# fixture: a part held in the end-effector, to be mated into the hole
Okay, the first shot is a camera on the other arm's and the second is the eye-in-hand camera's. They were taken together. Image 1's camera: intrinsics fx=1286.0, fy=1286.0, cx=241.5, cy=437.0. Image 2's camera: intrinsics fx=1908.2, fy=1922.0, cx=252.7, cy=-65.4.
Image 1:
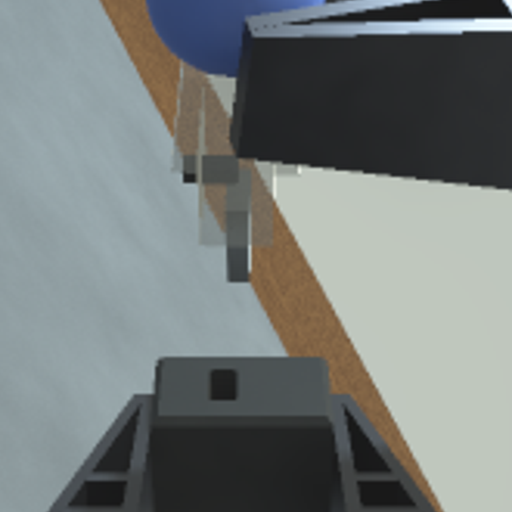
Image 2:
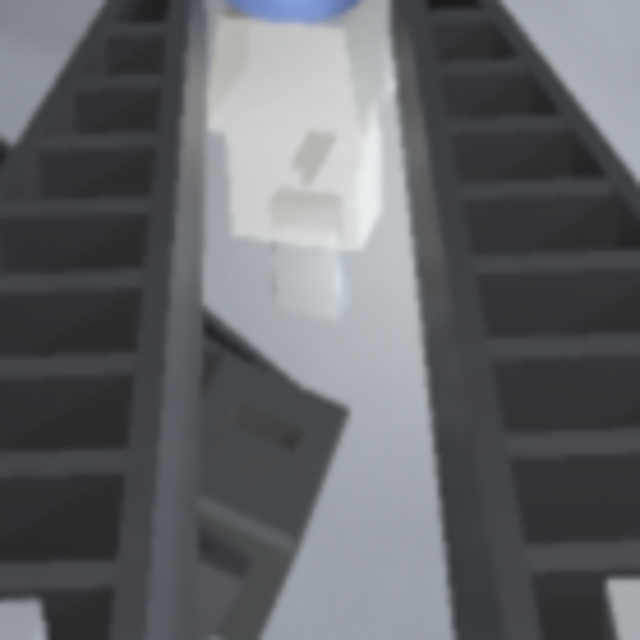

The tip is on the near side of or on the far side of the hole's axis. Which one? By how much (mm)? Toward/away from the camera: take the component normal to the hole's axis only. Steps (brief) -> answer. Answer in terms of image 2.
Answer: Image 2: tip at (311, 308), hole at (265, 425)
Image 1: tip at (239, 263), hole at (222, 385)
Let g be the gap along the axis, d the offset away from image 2's camera, and s the offset to the right in image 2
s ≈ -0.1 mm
In image 2 it looks 13.9 mm out along the axis: 0.76 g + 0.65 d = 13.9
In image 1 it looks 2.5 mm across the axis (right is positive): -1.0 d = 2.5
Solving: g = 20.4 mm, d = -2.5 mm
Final answer: Near side, 2.5 mm

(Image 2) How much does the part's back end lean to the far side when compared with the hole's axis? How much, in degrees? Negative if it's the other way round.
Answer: +1

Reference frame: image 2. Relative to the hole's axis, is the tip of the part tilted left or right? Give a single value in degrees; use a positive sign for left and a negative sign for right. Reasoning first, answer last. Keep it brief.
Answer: Tip at (311, 308)
30 mm back along its center line: (300, 71)
If it were straight, that would be at (397, 96)
The difference has a component of 99.7 px left
At about 9.37 px/mm, that's 99.7 / 9.37 = 10.6 mm
Its back end leans asin(10.6 / 30) = 21° that way, so its tip points right
Final answer: -21

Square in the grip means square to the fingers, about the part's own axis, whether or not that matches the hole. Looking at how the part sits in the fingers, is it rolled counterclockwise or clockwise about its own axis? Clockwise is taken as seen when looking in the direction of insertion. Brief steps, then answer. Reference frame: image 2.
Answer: Across its tip, its midline runs from (279, 303) to (344, 312)
Square in the fingers, that would run from (278, 309) to (345, 306)
So it's rolled about 18° clockwise
Final answer: Clockwise
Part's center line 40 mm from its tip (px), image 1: (236, 30)
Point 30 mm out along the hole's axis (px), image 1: (220, 200)
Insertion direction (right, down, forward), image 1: [0.00, 0.82, 0.58]
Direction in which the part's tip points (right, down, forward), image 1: [0.01, 0.56, 0.83]
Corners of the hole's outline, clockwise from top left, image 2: (237, 399), (303, 429), (294, 451), (227, 421)
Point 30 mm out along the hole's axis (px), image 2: (343, 232)
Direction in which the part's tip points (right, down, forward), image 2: [0.05, 0.92, 0.39]
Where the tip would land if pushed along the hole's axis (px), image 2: (259, 438)
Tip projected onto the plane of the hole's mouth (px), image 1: (239, 385)
